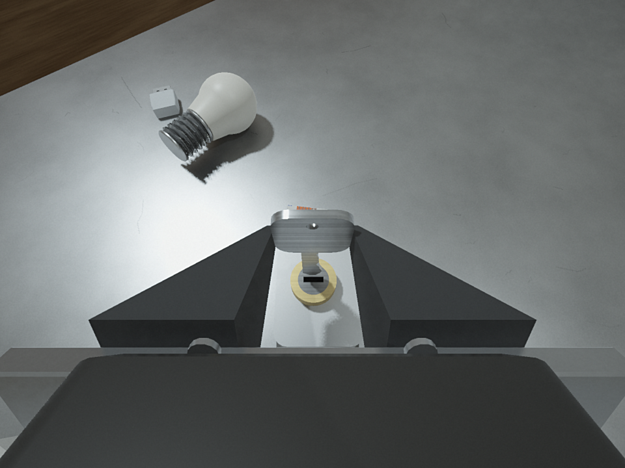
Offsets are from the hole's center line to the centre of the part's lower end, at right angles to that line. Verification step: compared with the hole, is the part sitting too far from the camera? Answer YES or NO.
YES
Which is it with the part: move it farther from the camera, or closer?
Move it closer to the camera, 2 mm.
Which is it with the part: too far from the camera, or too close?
Too far from the camera, 2 mm.
